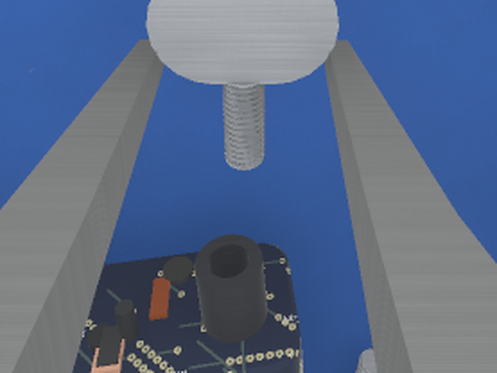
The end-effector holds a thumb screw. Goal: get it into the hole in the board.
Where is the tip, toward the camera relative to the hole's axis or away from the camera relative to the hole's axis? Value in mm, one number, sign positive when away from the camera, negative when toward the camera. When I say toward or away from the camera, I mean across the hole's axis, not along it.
-0.8
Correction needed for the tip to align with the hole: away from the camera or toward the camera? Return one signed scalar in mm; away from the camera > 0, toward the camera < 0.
0.8
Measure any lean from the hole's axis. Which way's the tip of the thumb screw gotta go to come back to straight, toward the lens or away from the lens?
Toward
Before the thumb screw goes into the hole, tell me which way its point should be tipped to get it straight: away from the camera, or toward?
Toward
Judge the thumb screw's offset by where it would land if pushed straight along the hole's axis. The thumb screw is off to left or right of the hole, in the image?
Right
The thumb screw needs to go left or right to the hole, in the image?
Left
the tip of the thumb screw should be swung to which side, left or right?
right
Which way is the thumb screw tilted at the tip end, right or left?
Left
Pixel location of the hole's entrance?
(228, 260)
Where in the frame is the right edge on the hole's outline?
(249, 257)
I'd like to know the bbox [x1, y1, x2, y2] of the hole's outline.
[208, 244, 249, 278]
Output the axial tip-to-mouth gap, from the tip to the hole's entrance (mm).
25.5 mm
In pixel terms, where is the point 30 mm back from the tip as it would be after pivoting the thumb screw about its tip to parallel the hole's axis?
(230, 17)
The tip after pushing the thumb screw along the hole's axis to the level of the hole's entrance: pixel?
(254, 259)
